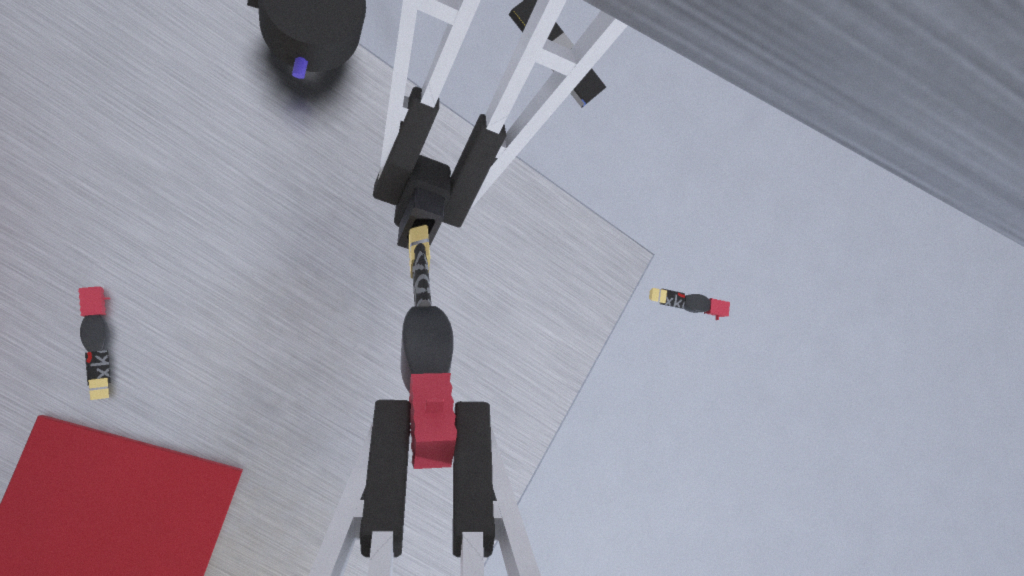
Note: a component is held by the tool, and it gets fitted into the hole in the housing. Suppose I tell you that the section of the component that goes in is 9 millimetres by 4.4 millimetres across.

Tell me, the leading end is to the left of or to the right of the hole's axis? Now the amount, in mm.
0.5 mm left
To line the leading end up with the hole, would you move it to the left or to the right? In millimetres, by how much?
0.5 mm right
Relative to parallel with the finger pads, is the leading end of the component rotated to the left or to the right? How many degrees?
5.6° left
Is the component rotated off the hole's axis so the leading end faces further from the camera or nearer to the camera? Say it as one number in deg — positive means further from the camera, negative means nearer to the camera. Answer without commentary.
-6.6
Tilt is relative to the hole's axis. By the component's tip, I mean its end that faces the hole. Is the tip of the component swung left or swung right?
It's swung left.
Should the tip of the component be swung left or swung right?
It should be swung right.
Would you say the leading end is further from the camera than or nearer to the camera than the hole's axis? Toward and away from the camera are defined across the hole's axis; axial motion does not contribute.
Further
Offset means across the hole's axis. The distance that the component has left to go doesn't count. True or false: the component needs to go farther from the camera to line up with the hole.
False
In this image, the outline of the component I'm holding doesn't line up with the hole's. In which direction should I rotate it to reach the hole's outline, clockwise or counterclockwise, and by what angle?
Clockwise, 17.8°.
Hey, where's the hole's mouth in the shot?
(420, 231)
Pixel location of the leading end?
(417, 237)
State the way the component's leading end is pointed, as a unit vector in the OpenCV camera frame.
[-0.14, -0.73, 0.67]
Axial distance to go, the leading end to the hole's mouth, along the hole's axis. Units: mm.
0.8 mm
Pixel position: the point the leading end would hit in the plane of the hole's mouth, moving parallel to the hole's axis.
(417, 235)
